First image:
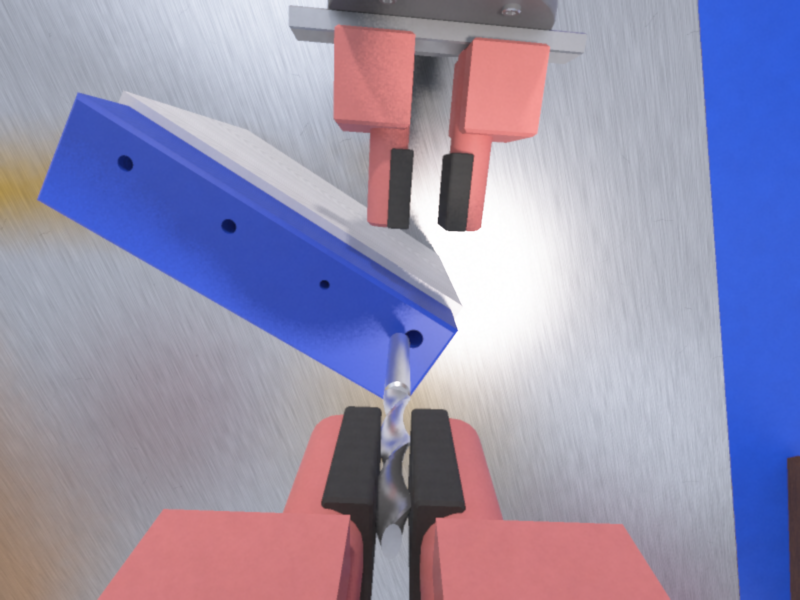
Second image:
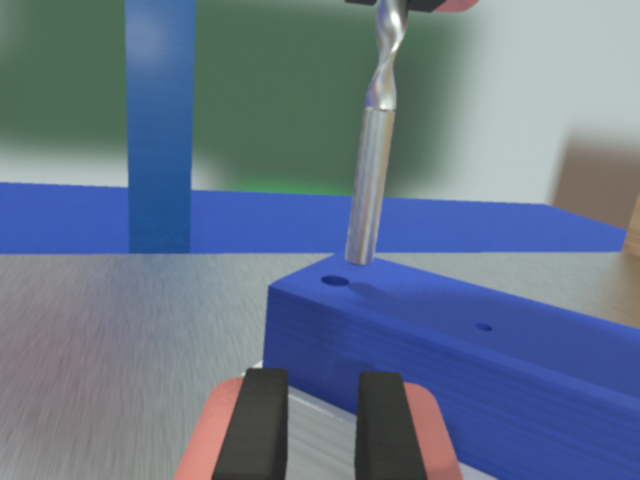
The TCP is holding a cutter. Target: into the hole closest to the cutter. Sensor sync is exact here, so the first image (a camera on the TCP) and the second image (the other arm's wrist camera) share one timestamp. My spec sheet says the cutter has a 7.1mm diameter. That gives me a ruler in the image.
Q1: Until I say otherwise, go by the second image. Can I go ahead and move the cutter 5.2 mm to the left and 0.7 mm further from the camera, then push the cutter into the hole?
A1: Yes. It's already straight, so go ahead.
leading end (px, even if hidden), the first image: [399, 341]
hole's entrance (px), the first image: [413, 338]
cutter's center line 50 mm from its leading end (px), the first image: [396, 424]
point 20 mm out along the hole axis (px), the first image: [414, 362]
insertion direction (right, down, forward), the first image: [0.01, -0.28, 0.96]
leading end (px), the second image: [358, 262]
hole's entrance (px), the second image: [335, 280]
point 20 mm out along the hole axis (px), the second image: [344, 203]
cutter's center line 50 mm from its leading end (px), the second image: [388, 45]
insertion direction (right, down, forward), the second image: [-0.11, 0.95, 0.29]
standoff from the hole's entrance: 5.9 mm
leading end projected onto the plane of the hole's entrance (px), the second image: [355, 284]
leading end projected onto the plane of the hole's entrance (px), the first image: [399, 335]
